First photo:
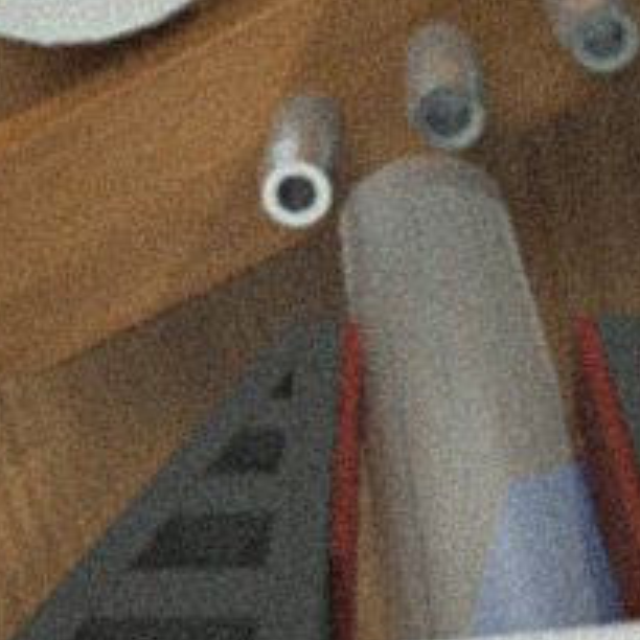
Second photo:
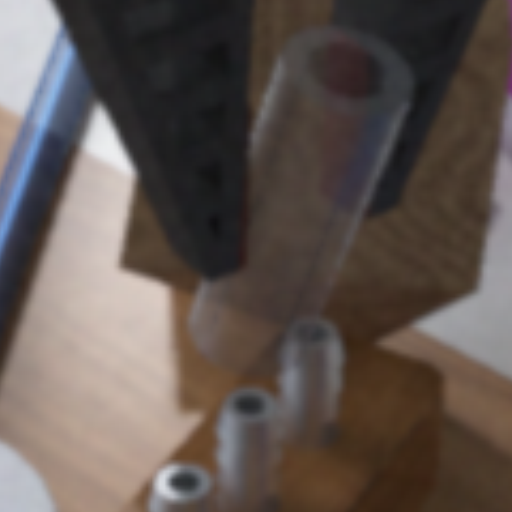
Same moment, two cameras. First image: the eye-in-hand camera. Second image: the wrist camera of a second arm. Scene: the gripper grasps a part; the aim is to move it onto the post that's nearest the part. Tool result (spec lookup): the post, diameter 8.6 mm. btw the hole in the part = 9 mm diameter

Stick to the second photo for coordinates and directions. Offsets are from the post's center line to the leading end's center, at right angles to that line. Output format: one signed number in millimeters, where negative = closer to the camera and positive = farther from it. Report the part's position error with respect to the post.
-4.5
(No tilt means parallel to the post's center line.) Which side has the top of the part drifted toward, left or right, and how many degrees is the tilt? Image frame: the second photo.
Right, 14°
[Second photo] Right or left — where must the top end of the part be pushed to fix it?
It must be pushed to the left.
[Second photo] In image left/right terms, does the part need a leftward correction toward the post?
No
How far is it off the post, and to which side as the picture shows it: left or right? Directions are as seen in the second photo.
0.6 mm to the left
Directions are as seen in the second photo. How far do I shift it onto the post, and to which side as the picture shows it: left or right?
0.6 mm to the right
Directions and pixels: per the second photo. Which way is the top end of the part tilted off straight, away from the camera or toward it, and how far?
Toward the camera, 8 degrees
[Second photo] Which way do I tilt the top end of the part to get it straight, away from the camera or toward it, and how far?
Away from the camera, 8 degrees
